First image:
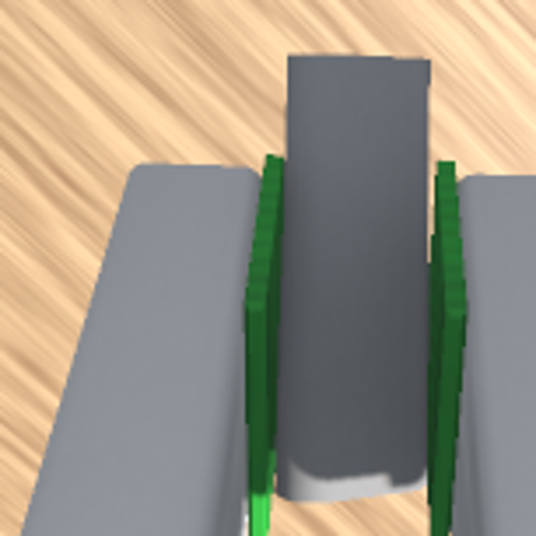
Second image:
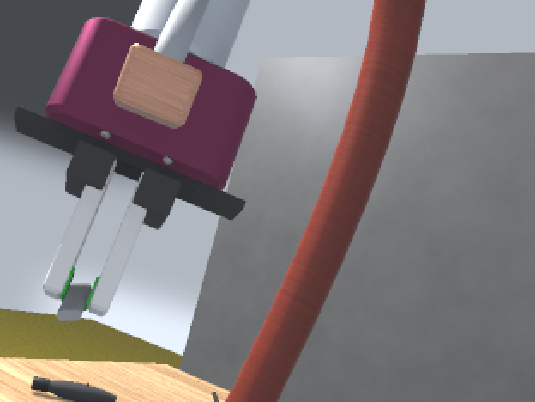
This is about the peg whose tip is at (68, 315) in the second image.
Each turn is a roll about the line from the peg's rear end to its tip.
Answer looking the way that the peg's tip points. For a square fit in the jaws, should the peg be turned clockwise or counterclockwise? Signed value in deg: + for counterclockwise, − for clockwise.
28

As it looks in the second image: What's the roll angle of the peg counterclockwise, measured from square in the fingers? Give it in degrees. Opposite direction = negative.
28

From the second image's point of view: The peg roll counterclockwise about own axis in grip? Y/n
yes
